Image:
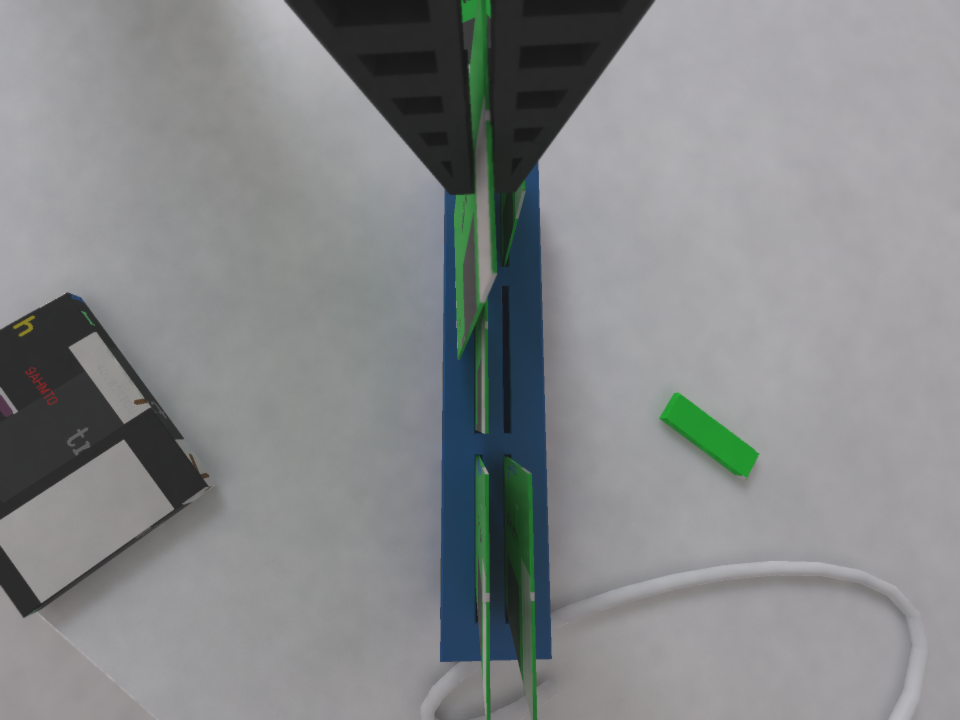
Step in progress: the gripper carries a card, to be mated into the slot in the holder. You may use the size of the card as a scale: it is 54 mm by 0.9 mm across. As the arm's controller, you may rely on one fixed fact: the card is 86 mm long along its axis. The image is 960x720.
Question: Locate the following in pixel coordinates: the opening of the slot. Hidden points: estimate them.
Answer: (506, 357)
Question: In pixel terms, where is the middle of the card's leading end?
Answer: (456, 285)
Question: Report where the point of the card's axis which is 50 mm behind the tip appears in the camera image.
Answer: (468, 220)
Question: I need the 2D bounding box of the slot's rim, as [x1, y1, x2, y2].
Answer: [502, 285, 510, 432]
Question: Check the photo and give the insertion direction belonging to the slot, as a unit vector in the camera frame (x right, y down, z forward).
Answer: [-0.04, 0.15, 0.99]
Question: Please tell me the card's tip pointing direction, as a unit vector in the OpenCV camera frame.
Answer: [-0.11, 0.15, 0.98]
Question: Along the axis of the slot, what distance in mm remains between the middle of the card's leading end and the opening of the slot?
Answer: Unclear from nearly end-on: roughly 0 to 12 mm. A look from the side would help.
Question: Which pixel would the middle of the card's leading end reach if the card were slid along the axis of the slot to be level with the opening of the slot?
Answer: (457, 291)
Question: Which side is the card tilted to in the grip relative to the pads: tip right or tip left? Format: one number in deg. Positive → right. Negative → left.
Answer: -8
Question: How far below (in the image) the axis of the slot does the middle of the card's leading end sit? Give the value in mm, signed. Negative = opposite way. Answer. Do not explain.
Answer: -25.0
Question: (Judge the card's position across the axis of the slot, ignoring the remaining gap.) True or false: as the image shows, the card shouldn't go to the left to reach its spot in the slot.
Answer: True
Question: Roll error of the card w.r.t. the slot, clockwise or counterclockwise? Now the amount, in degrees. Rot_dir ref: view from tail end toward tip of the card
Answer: counterclockwise, 2 degrees
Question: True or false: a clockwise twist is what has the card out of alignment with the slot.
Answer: False
